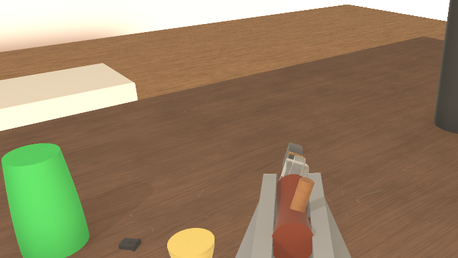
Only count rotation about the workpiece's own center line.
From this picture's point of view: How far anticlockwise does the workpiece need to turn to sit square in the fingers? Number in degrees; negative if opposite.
19
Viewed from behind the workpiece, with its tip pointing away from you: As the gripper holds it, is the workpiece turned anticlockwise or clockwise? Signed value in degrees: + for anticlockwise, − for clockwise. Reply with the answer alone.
-19
